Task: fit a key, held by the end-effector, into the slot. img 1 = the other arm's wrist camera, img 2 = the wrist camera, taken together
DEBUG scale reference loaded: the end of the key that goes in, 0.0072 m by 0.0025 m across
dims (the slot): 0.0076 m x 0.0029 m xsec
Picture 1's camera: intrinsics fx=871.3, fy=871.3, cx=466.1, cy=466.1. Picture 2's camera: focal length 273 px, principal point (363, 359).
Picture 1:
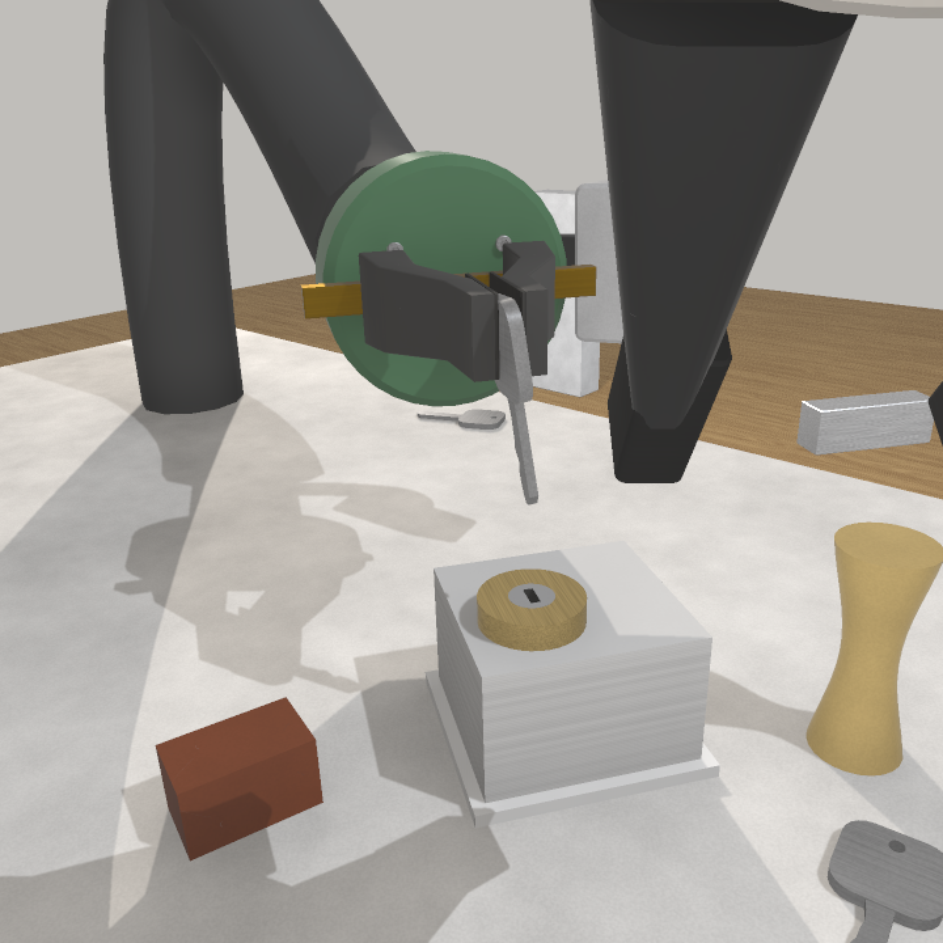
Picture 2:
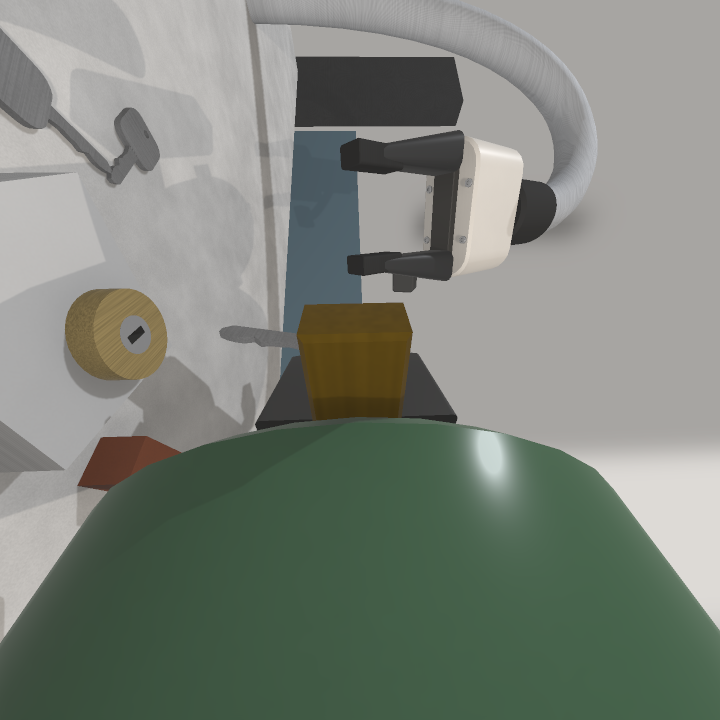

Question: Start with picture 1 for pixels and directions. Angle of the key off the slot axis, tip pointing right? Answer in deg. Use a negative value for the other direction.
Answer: +9

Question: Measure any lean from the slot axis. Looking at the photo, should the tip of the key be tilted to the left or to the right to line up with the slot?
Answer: To the left.

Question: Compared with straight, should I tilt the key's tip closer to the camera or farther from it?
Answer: Farther from the camera.

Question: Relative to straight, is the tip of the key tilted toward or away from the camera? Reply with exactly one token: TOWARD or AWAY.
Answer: TOWARD

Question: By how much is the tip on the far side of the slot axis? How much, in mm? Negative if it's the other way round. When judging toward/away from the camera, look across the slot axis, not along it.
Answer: 0.0

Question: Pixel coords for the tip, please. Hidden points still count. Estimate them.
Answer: (531, 502)

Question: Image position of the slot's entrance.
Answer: (531, 595)

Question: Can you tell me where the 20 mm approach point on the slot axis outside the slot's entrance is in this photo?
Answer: (531, 531)

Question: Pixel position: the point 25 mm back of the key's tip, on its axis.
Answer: (517, 414)

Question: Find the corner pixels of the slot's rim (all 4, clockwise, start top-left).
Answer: (522, 589), (532, 588), (541, 601), (530, 603)

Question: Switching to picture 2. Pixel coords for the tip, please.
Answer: (221, 332)

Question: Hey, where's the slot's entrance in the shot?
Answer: (136, 334)

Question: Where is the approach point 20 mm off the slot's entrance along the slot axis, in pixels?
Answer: (195, 333)

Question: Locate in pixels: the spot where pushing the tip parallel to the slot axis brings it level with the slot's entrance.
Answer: (136, 334)

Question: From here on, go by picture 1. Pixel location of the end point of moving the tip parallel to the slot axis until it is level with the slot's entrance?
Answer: (531, 595)

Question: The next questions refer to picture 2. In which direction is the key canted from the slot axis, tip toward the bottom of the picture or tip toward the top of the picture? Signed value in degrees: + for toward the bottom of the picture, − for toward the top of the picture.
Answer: -9

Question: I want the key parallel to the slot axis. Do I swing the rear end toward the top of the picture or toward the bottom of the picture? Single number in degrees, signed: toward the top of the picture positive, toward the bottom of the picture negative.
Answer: +9
